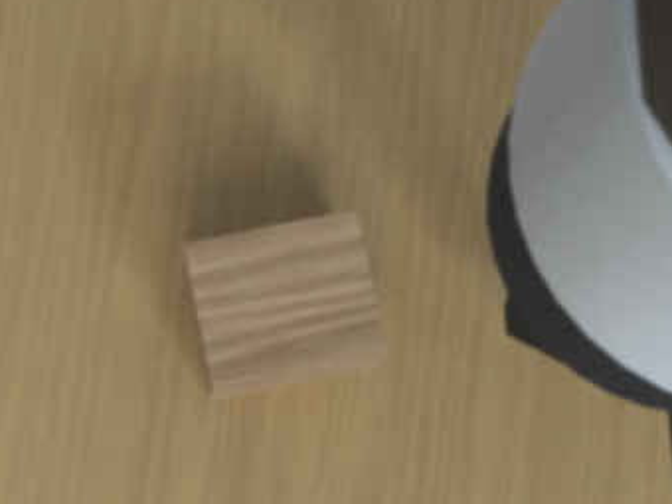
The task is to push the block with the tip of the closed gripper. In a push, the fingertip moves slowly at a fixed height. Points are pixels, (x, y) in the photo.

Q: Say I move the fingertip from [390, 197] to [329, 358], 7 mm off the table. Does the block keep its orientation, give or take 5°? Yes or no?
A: No
